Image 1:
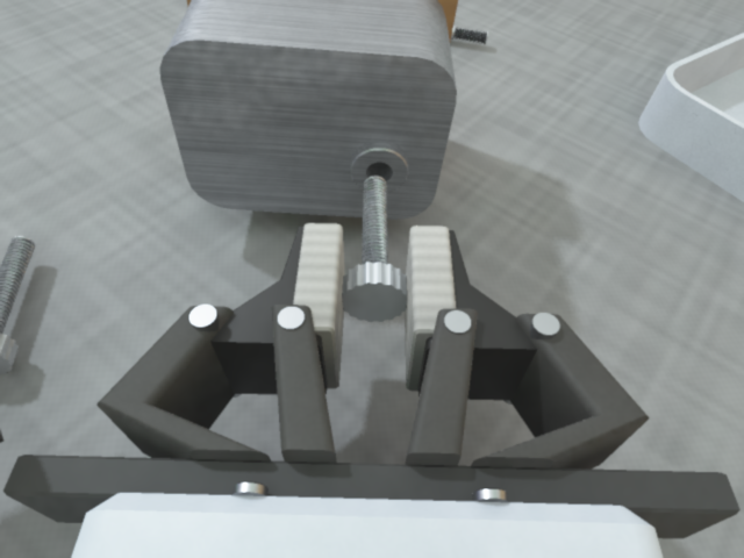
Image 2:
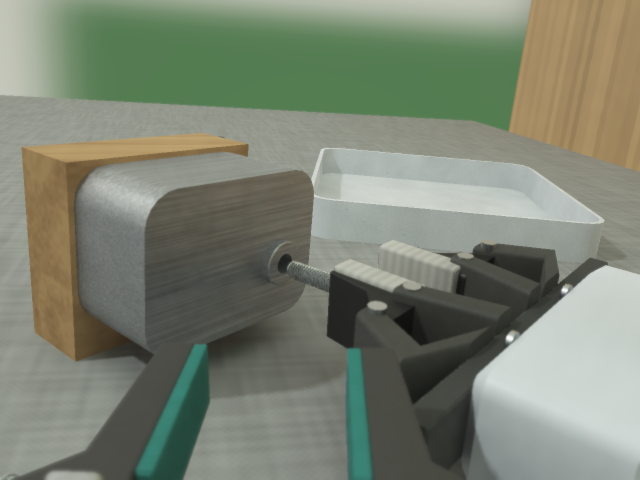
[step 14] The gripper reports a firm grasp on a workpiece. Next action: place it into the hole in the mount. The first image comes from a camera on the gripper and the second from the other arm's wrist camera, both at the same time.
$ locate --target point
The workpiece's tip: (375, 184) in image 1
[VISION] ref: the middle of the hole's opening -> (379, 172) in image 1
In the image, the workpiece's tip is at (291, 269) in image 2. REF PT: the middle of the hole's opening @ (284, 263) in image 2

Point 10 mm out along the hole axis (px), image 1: (379, 199)
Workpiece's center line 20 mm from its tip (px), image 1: (374, 241)
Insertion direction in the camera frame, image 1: [0.02, -0.79, 0.62]
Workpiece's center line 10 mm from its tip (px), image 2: (315, 277)
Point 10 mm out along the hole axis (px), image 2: (307, 272)
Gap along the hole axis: 4.2 mm
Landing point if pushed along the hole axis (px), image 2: (282, 265)
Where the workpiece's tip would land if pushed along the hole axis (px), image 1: (375, 173)

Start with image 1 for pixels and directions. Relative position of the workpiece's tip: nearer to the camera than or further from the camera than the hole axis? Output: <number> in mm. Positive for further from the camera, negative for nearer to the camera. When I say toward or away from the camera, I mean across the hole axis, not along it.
0.2

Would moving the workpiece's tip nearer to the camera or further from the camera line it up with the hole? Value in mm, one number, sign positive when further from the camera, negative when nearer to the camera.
-0.2

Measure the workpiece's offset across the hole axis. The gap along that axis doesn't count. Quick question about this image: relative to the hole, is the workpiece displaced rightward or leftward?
It's displaced leftward.

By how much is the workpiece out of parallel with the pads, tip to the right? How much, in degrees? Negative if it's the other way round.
-1

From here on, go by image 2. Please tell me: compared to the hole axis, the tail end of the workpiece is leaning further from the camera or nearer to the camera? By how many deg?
0°
